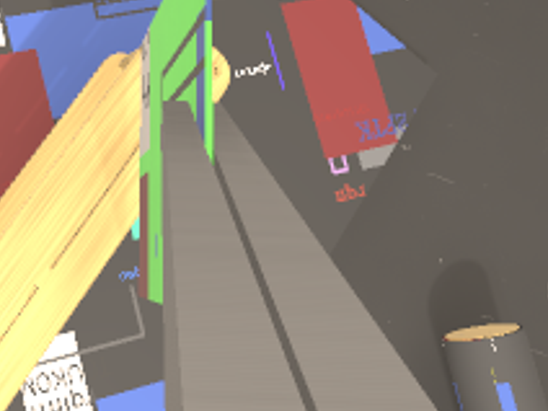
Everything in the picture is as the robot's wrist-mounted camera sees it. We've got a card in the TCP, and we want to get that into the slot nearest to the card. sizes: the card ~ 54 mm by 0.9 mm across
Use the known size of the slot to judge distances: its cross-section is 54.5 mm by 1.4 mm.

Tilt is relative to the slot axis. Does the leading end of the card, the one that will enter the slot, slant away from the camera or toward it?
away
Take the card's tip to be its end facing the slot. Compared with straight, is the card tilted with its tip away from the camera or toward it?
It's tilted with its tip away from the camera.
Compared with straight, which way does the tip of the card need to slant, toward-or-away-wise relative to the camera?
Toward the camera
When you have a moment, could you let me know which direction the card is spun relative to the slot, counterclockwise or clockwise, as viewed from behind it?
Counterclockwise
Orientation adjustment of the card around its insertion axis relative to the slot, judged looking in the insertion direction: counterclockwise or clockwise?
clockwise
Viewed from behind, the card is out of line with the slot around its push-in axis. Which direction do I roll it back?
Clockwise
